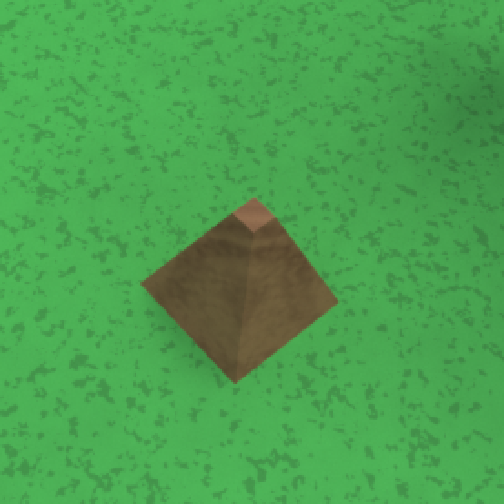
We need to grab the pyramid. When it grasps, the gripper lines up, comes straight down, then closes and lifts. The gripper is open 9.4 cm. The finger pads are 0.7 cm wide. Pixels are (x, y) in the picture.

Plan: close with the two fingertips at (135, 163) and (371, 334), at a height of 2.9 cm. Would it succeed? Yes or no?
Yes
